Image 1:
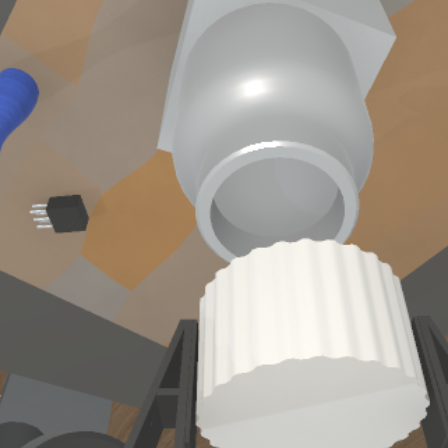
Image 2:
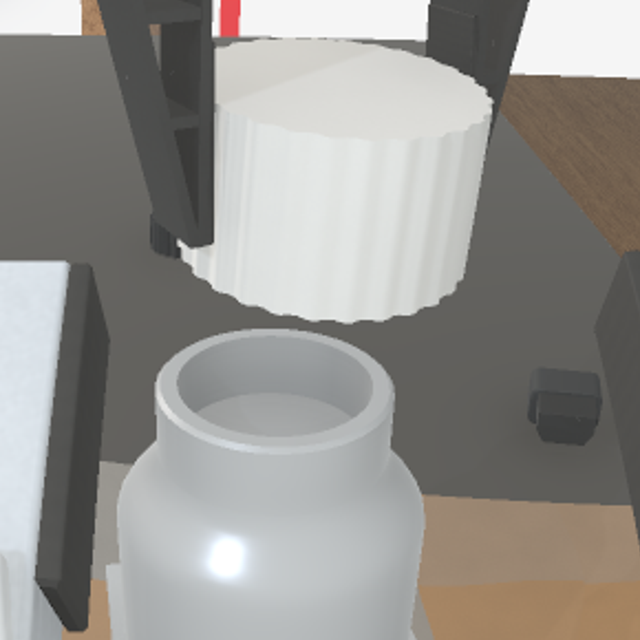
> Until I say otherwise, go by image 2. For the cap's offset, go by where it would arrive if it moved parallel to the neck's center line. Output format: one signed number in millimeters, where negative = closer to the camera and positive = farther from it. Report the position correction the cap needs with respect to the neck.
2.9
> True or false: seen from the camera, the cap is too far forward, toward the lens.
True
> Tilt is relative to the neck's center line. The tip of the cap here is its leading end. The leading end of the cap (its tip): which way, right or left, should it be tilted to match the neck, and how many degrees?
Right, 3°
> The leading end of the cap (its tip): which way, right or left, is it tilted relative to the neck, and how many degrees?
Left, 3°
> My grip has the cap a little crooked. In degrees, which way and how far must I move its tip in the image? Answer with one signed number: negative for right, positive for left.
-3°
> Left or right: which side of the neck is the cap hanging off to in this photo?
right
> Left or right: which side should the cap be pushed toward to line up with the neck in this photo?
left
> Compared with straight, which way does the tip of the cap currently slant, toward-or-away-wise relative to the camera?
Away from the camera
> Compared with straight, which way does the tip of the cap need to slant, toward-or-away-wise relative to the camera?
Toward the camera
